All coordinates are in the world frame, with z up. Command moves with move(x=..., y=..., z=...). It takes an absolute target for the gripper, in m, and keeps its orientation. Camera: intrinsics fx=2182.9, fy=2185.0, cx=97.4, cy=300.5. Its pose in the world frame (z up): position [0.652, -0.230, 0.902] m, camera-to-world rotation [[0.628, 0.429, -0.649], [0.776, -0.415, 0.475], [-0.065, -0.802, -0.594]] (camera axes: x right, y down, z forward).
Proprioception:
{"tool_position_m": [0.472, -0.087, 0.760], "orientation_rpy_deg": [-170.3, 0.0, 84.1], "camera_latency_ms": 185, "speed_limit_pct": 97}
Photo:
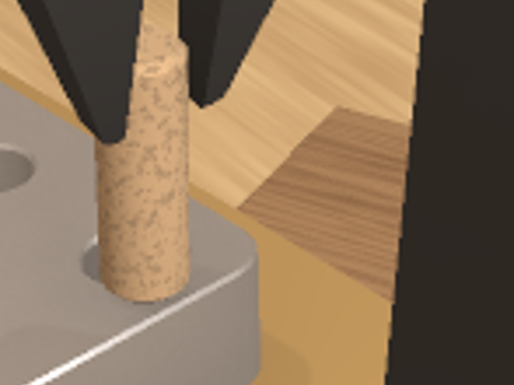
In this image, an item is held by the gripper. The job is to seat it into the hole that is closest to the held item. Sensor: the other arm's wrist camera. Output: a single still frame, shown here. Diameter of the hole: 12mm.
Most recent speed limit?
97%

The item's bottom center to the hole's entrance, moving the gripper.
move(x=0.466, y=-0.085, z=0.760)
